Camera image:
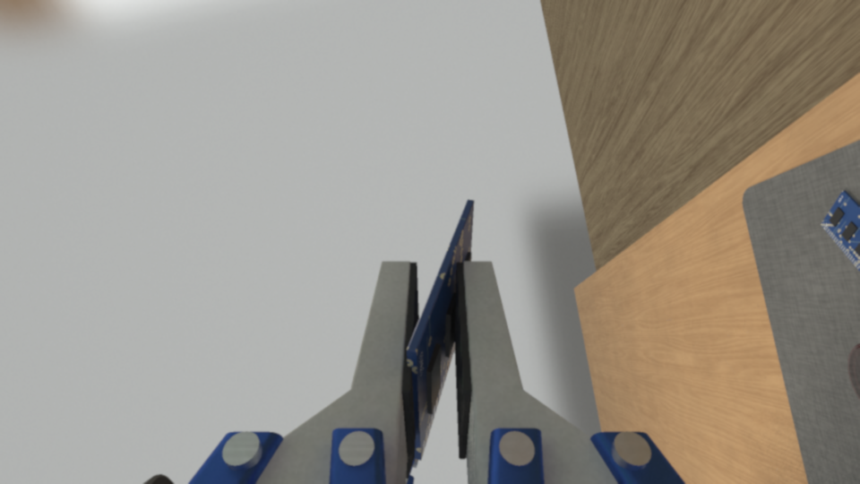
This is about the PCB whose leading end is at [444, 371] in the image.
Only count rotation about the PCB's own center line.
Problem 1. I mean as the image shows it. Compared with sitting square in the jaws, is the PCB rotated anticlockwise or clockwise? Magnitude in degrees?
Clockwise, 15°
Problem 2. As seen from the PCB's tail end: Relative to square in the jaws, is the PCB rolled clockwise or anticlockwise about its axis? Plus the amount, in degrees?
Clockwise, 15°
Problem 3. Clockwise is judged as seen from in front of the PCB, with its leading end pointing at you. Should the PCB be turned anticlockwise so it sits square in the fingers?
No
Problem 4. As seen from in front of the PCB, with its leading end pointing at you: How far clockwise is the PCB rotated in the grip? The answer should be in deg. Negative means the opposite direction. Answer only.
-15
